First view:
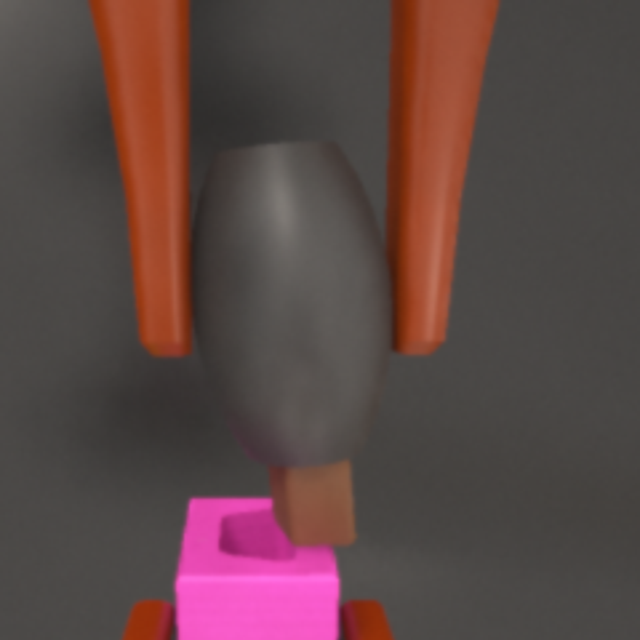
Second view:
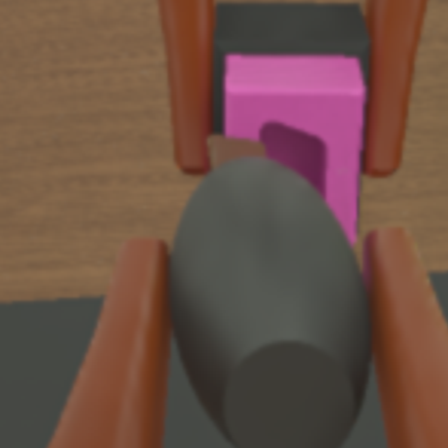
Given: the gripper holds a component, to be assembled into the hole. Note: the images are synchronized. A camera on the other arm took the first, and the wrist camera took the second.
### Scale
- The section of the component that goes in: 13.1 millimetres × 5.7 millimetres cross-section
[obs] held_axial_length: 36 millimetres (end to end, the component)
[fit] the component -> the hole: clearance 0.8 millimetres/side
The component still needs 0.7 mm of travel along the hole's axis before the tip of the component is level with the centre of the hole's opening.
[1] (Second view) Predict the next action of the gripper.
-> Tilt the component's back end 6° left and 3° toward the camera, pivoting on its tip. Roll it 11° clockwise, as seen from its back end. Move the component 5.1 mm right and 0.9 mm away from the camera. Then push it straight in.
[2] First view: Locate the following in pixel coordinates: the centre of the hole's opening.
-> [257, 533]
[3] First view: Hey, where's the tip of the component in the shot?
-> [310, 528]
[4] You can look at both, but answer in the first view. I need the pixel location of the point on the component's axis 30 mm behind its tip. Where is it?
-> [281, 216]
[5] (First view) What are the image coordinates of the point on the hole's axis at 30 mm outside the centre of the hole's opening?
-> [256, 222]
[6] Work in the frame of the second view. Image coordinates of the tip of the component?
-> [243, 181]
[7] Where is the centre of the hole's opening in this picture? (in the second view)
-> [292, 183]
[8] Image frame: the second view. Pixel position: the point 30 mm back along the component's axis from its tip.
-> [279, 360]
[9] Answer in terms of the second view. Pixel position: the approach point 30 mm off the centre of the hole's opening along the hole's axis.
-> [305, 349]
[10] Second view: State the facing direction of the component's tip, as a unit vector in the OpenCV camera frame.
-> [-0.15, -0.56, 0.81]
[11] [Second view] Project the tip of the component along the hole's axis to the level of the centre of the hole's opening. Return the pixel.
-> [243, 178]
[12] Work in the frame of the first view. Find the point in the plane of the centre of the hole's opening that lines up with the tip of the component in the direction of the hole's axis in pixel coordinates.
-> [310, 535]
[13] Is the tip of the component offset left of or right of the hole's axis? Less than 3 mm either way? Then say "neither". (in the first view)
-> Right
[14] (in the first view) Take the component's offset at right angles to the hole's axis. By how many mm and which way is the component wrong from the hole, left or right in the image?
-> 5.2 mm right
